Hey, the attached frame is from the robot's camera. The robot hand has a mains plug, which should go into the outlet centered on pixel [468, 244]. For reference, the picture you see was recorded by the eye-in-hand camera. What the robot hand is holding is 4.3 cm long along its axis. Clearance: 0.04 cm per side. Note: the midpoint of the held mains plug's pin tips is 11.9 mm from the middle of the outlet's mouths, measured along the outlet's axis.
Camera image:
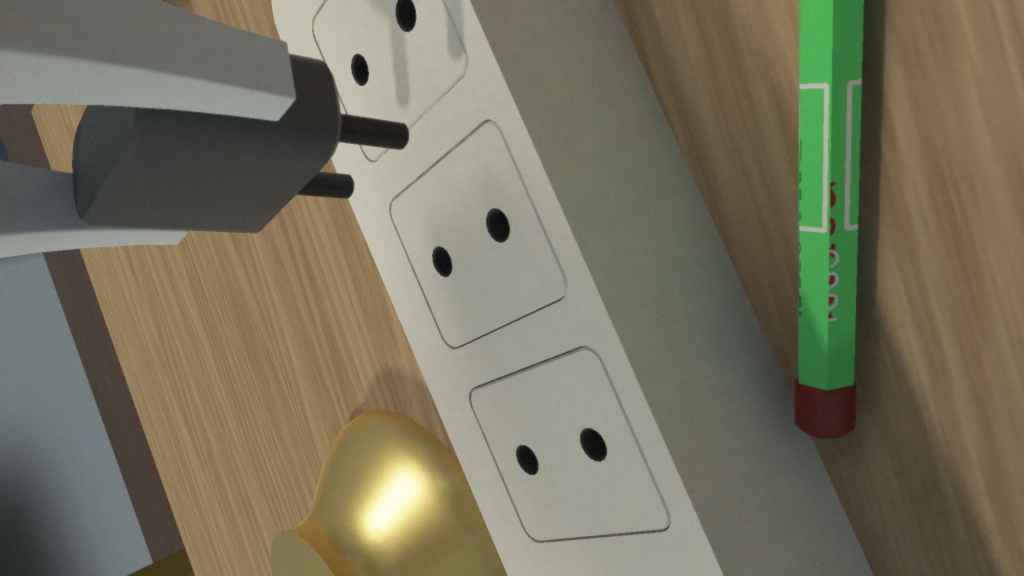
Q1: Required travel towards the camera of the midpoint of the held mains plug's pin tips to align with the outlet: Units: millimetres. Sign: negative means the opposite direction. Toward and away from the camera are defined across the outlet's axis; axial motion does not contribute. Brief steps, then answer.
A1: Tip at (375, 163), outlet at (468, 244)
Gap along the axis ≈ 11.9 mm
Pushed straight in, it lands at (430, 151)
Its miss has a component of 12.4 px away from the camera
Scale that way ≈ 3.37 px/mm
Offset = 12.4 / 3.37 = 3.7 mm
Answer: +3.7
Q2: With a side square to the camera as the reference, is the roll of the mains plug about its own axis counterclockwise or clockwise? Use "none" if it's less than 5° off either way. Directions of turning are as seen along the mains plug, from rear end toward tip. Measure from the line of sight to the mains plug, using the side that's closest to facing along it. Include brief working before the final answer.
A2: Across its tip, its midline runs from (373, 151) to (377, 174)
Square to the camera, that would run from (376, 150) to (374, 175)
So it's rolled about 29° counterclockwise
Answer: Counterclockwise
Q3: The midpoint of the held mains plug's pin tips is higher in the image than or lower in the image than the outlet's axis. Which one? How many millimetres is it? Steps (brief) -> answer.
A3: Tip at (375, 163), outlet at (468, 244)
Gap along the axis ≈ 11.9 mm
Pushed straight in, it lands at (430, 151)
Its miss has a component of 99.6 px up in the image
Scale that way ≈ 5.66 px/mm
Offset = 99.6 / 5.66 = 17.6 mm
Answer: 17.6 mm higher
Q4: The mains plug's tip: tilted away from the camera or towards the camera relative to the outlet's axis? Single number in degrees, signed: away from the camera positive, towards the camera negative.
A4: 0
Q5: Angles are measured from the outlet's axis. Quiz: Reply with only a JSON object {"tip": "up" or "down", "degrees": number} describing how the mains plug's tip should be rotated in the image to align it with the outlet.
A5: {"tip": "up", "degrees": 16}
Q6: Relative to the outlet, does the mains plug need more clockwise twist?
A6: Yes.
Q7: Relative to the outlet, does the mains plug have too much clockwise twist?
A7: No.
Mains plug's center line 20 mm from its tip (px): (261, 150)
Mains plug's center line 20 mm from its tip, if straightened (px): (267, 185)
